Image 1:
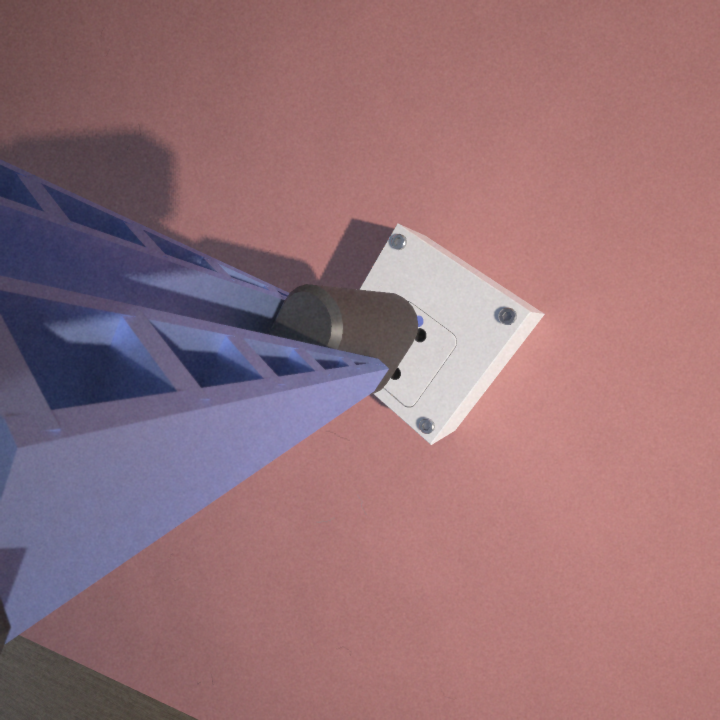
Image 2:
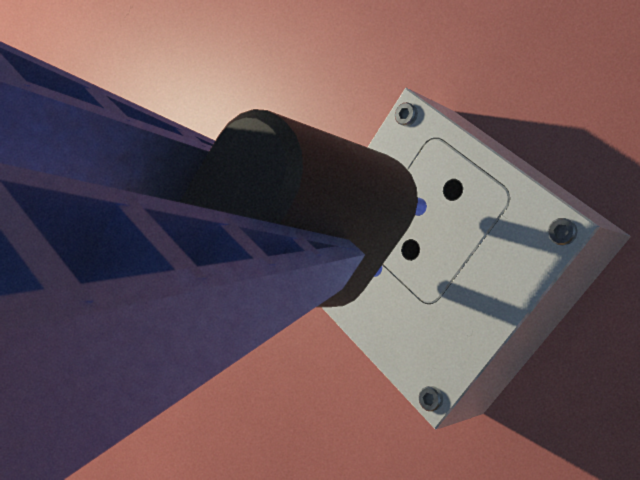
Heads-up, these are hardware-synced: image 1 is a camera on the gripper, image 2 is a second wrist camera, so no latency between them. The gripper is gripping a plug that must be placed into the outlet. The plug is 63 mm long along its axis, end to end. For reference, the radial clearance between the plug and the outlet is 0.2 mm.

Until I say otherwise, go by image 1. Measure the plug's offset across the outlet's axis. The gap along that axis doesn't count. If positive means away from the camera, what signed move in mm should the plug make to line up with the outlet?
+4 mm
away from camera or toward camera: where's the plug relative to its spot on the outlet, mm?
toward camera, 4 mm
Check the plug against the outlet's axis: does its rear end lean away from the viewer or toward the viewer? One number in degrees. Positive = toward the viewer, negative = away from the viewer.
-3
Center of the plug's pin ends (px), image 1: x=405, y=342
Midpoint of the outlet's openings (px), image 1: x=407, y=354
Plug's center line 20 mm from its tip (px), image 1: x=377, y=344
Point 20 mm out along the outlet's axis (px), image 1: x=383, y=357
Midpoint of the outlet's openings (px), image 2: x=431, y=220
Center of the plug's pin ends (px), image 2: x=397, y=238
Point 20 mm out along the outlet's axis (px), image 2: x=390, y=212
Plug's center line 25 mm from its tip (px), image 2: x=342, y=229
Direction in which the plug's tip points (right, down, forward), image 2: [0.57, 0.07, 0.82]
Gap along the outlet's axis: 1.0 cm
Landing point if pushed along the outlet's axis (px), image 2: x=416, y=240
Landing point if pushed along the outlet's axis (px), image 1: x=416, y=341
